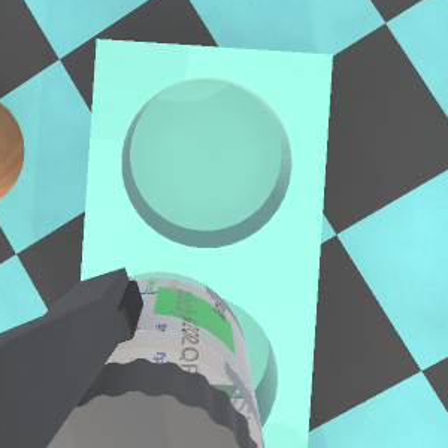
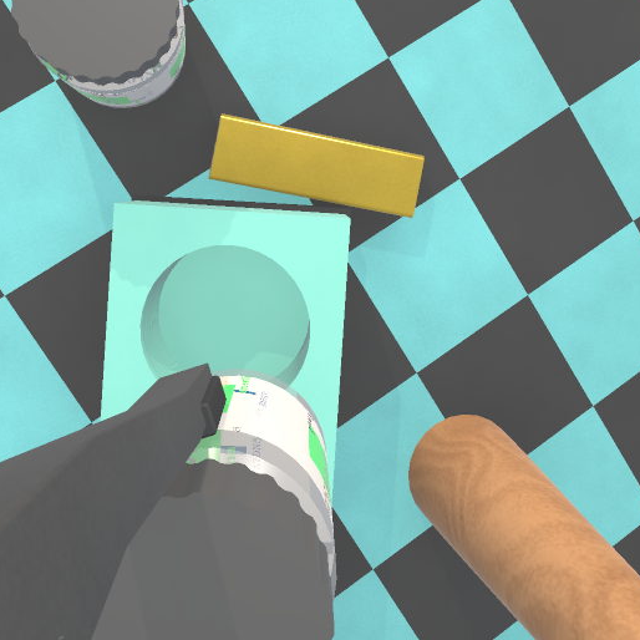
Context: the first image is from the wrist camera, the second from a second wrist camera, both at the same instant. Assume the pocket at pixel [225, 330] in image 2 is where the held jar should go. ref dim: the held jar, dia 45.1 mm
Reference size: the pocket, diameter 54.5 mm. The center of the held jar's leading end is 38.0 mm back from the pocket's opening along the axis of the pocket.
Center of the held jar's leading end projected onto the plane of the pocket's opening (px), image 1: [166, 306]
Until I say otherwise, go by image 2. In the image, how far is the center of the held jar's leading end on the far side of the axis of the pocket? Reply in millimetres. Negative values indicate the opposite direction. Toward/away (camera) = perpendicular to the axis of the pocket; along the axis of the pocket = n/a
18.9
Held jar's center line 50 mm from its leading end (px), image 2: [210, 574]
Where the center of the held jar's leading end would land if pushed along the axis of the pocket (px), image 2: [251, 402]
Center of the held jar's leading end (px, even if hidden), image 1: [159, 357]
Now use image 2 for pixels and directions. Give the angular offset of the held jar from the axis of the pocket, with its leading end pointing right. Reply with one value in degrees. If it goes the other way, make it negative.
0.0
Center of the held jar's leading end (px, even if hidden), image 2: [238, 453]
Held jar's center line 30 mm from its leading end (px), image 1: [150, 417]
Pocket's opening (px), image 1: [192, 378]
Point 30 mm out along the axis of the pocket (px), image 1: [191, 429]
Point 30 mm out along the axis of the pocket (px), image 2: [211, 356]
